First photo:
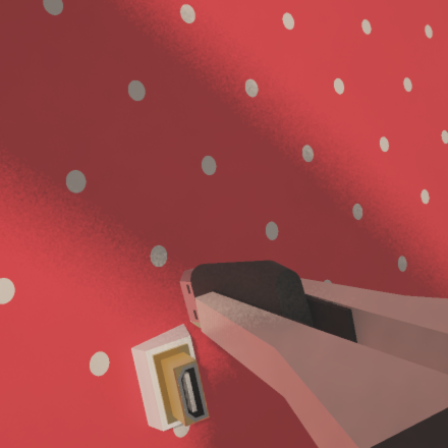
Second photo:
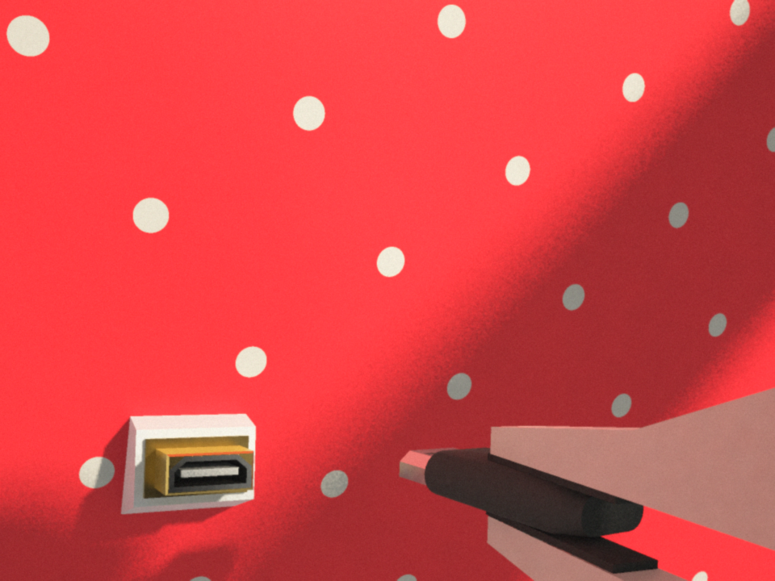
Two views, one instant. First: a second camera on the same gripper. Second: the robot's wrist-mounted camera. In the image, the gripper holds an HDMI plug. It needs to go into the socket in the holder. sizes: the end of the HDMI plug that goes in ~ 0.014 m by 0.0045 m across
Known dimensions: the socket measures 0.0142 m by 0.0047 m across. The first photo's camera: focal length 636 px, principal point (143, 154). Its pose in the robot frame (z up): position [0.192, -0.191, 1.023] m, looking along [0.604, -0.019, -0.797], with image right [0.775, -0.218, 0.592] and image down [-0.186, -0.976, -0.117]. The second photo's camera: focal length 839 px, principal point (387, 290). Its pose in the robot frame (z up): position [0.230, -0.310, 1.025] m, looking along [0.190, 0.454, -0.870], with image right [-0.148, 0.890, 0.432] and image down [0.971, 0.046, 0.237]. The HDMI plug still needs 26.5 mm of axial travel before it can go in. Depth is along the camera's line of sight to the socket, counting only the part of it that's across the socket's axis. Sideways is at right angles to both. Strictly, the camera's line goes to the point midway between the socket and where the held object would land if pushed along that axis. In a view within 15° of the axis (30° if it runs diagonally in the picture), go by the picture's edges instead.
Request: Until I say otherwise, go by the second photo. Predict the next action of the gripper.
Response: Tilt the HDMI plug's back end 7° toward the camera, pivoting on its tip. Shift the HDMI plug 15.0 mm down in the image and 30.1 mm toward the camera. Then guide it straight in.
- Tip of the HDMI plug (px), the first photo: (192, 298)
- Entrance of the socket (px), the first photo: (191, 393)
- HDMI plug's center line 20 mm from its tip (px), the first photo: (232, 301)
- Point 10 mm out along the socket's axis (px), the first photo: (207, 404)
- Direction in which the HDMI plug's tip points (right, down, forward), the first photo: [-0.36, 0.18, 0.91]
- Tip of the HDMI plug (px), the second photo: (430, 461)
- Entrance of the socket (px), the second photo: (211, 472)
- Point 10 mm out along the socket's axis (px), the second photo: (226, 480)
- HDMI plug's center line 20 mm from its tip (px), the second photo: (503, 482)
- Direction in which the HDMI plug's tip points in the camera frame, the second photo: [-0.55, 0.00, 0.83]
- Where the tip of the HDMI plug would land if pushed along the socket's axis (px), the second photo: (367, 445)
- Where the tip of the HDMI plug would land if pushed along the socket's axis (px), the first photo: (154, 284)
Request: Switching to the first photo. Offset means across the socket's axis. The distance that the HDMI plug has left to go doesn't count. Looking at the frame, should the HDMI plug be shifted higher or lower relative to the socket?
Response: Lower
